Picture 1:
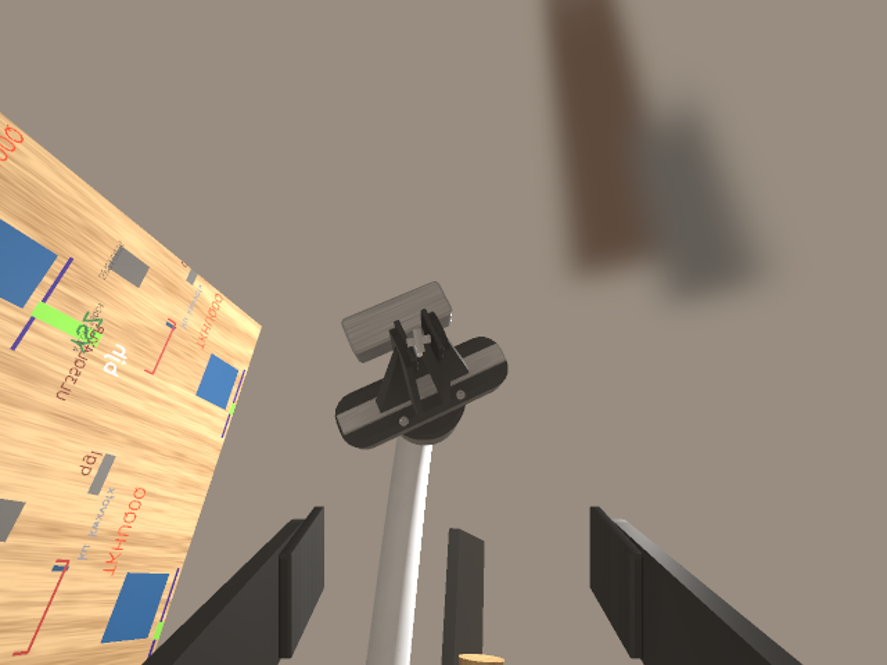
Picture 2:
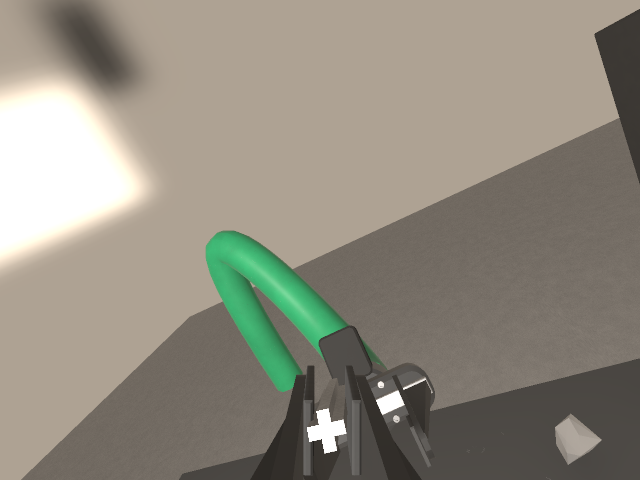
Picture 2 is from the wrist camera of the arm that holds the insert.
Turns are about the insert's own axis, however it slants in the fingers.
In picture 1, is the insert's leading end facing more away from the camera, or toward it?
Toward
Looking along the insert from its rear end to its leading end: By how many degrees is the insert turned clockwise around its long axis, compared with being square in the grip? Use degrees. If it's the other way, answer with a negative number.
-13
